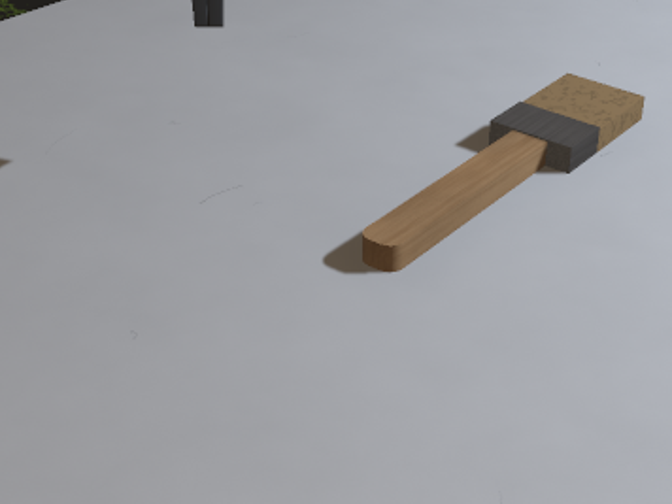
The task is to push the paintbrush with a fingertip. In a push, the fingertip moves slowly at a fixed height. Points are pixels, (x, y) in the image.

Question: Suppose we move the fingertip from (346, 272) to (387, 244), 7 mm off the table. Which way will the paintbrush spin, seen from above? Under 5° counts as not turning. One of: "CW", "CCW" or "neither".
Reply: neither
